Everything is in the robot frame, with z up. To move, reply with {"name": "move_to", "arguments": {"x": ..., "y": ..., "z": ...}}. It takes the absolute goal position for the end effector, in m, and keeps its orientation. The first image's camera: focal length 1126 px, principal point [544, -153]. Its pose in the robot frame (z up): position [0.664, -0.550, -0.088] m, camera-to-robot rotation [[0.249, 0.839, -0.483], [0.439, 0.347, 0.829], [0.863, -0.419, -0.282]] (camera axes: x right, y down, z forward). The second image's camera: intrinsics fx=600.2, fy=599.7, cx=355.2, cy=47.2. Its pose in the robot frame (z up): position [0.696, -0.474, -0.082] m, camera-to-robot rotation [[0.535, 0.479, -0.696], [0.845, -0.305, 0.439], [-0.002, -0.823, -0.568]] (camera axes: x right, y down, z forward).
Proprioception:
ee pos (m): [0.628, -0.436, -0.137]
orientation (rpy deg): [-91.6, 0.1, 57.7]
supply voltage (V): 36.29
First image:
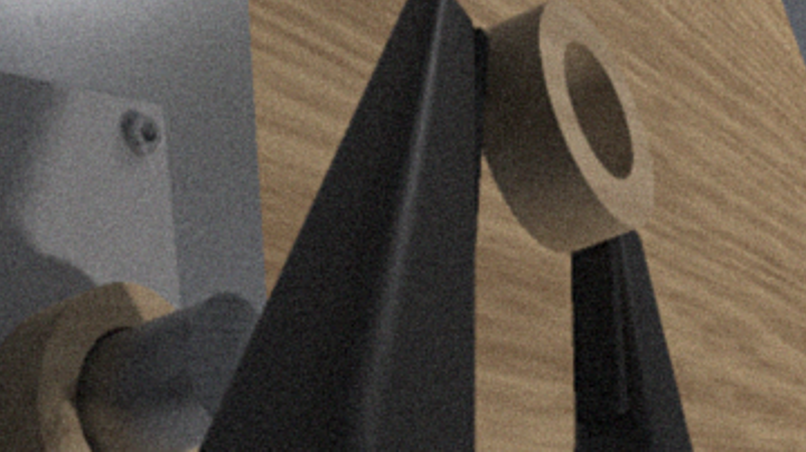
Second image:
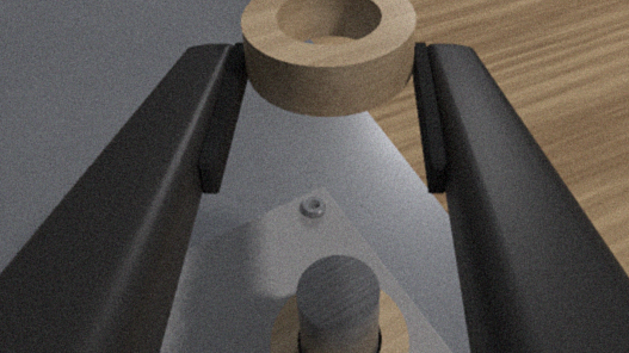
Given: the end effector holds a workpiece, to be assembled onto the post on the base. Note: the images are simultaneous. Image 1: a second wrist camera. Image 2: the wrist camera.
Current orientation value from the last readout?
[-91.6, 0.1, 57.7]

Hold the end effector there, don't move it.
{"name": "move_to", "arguments": {"x": 0.628, "y": -0.436, "z": -0.137}}

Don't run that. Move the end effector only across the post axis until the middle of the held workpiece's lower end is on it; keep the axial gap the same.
{"name": "move_to", "arguments": {"x": 0.641, "y": -0.443, "z": -0.137}}
